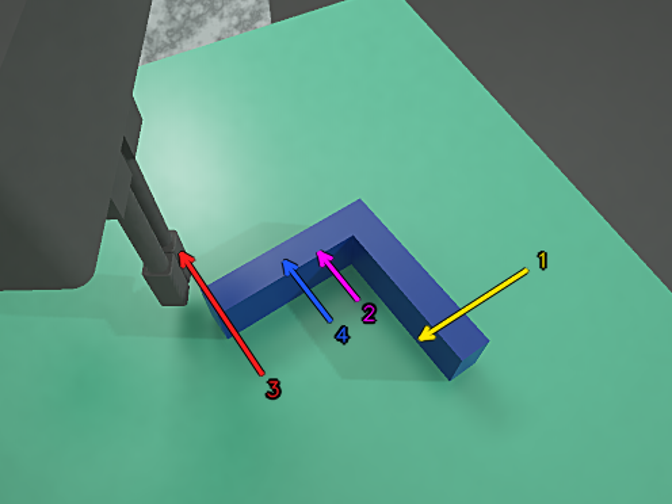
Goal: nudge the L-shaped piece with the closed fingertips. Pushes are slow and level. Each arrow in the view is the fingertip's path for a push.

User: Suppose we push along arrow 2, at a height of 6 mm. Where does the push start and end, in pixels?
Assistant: From (357, 299) to (319, 253)

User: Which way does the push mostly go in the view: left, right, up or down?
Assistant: up

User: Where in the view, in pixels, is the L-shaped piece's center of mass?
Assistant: (349, 282)

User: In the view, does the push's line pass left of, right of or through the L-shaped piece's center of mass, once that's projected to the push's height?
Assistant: Through it

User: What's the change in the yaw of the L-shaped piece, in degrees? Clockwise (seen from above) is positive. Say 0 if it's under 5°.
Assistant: 0
